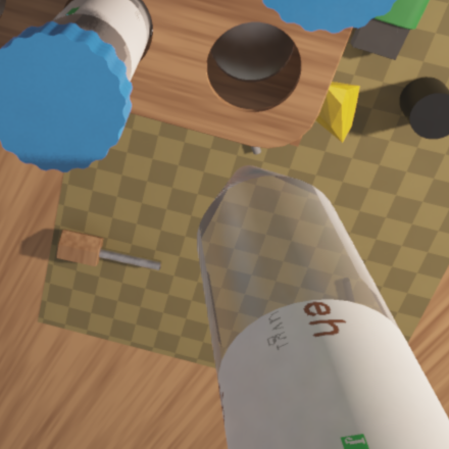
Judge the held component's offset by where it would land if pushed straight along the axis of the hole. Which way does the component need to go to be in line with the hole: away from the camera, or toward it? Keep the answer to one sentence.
It needs to go toward the camera.
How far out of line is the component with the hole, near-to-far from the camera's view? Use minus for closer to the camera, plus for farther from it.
+3.0 mm
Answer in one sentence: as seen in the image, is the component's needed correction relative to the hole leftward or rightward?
Its needed correction is rightward.
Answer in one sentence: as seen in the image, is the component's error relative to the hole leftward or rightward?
Its error is leftward.
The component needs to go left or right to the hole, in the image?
Right
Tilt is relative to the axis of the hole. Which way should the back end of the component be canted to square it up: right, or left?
It should be canted left.
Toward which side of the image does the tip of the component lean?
Left
